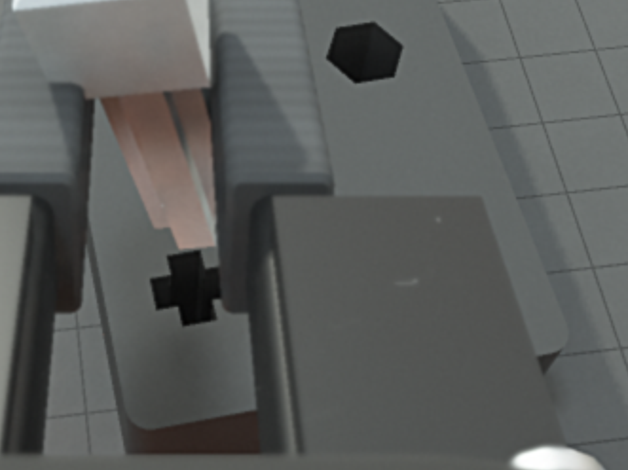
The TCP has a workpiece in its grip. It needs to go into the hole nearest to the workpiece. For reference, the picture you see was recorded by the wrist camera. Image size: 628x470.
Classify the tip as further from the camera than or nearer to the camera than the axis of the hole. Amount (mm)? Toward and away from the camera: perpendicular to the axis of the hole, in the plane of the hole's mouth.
0.1 mm further
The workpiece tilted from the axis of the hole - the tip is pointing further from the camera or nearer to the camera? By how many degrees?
3 degrees further
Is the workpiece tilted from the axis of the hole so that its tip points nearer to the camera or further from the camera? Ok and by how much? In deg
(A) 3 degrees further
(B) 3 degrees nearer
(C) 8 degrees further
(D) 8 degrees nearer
A
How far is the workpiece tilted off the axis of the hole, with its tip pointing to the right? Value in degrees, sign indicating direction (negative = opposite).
10
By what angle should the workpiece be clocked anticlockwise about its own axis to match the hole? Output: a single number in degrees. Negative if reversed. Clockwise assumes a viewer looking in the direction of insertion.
11
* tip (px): (196, 208)
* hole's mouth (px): (191, 287)
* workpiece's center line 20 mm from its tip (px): (161, 110)
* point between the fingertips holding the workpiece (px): (151, 41)
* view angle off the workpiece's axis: 27 degrees
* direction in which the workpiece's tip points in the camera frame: [0.18, 0.51, 0.84]
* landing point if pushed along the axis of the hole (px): (191, 286)
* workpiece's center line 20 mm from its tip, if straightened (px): (202, 100)
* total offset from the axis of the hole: 0.1 mm
